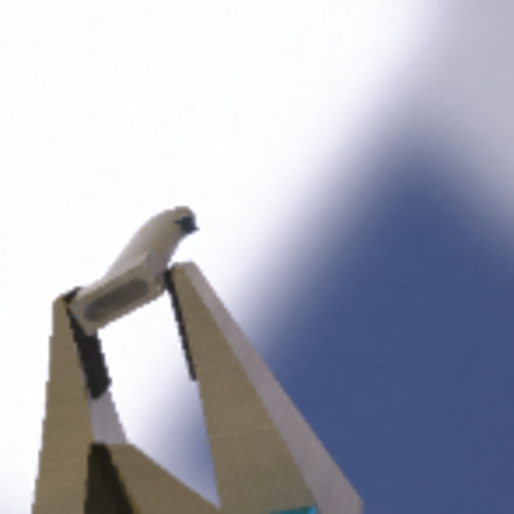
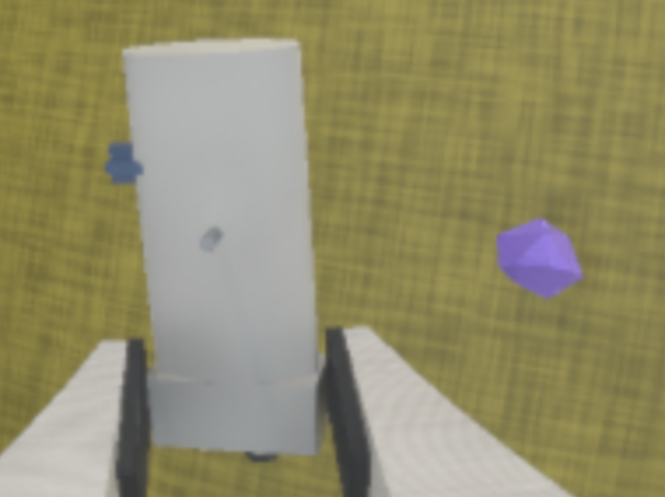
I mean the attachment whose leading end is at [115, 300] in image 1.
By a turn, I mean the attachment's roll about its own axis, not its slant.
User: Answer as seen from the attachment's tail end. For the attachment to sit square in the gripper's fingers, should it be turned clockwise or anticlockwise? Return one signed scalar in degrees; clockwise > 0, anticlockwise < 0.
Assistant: -15.4

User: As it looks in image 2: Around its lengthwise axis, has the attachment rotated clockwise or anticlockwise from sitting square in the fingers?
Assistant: Clockwise

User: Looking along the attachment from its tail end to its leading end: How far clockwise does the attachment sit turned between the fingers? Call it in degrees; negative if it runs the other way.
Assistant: 15.4
